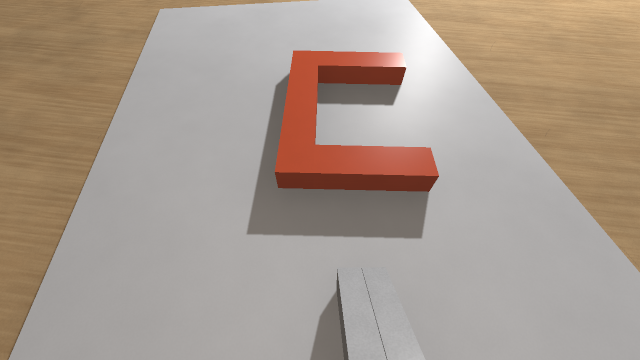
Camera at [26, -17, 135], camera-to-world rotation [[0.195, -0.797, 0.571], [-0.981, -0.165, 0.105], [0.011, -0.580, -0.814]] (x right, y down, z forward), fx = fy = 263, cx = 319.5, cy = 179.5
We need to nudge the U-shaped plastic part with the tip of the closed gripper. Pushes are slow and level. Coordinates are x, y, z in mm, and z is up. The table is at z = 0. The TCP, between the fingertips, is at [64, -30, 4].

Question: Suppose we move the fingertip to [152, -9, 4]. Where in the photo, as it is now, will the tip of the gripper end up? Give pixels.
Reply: [342, 140]

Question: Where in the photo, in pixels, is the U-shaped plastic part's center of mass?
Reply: [334, 109]

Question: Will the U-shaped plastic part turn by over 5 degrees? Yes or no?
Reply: No
